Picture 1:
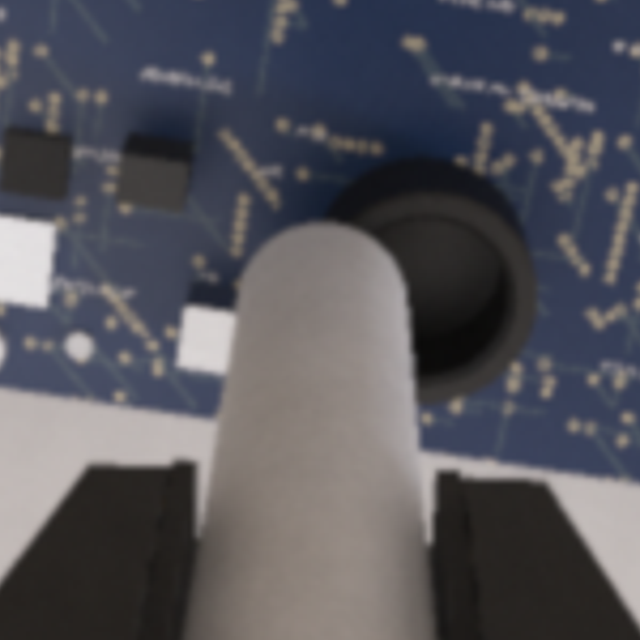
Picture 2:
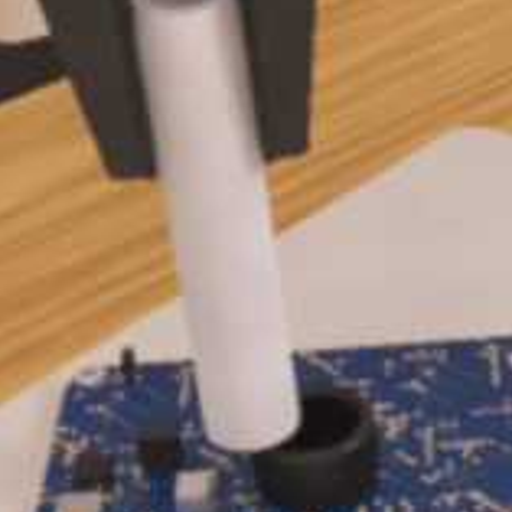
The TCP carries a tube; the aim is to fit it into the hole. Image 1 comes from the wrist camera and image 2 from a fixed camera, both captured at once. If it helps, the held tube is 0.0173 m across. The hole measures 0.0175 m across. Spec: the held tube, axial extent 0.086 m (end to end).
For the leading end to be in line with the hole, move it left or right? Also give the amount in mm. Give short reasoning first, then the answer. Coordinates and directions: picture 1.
Leading end at (321, 304), hole at (424, 302)
Gap along the axis ≈ 1.5 mm
Pushed straight in, it lands at (321, 299)
Its miss has a component of 102.2 px left
Scale that way ≈ 9.61 px/mm
Offset = 102.2 / 9.61 = 10.6 mm
So: 10.6 mm right
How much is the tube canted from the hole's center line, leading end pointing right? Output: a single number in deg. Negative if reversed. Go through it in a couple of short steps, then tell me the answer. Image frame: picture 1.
Leading end at (321, 304)
50 mm back along its center line: (314, 518)
If it were straight, that would be at (313, 529)
The difference has a component of 1.2 px right
At about 12.72 px/mm, that's 1.2 / 12.72 = 0.1 mm
Its rear end leans asin(0.1 / 50) = 0° that way
So: 0
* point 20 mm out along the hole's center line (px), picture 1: (432, 378)
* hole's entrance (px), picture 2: (310, 419)
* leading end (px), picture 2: (252, 421)
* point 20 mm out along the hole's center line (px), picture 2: (298, 331)
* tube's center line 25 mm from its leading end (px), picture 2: (234, 308)
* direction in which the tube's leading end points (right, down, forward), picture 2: [0.07, 0.84, 0.54]
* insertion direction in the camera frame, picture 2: [0.07, 0.83, 0.55]
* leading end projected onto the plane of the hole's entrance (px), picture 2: (253, 428)
